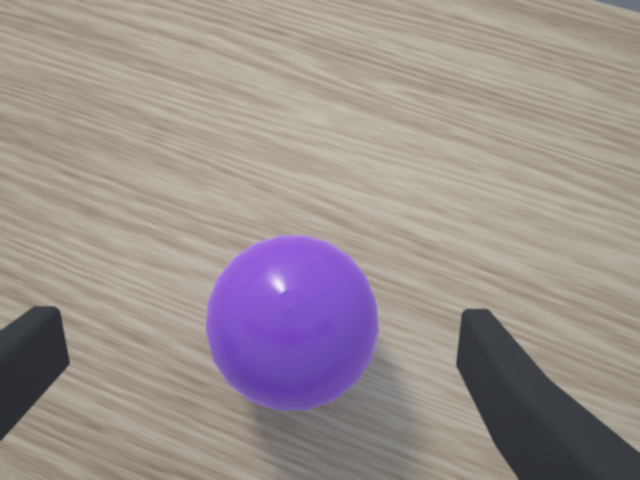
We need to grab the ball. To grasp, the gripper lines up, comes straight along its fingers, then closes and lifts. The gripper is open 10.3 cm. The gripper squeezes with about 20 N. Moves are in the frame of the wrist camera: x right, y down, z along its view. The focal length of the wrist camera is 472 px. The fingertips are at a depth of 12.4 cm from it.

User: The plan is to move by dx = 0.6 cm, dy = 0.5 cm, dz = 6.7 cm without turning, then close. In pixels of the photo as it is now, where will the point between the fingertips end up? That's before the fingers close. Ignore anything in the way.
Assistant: (298, 316)

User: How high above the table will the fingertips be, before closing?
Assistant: 2.9 cm

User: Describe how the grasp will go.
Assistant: It's held firmly, and lifts cleanly.
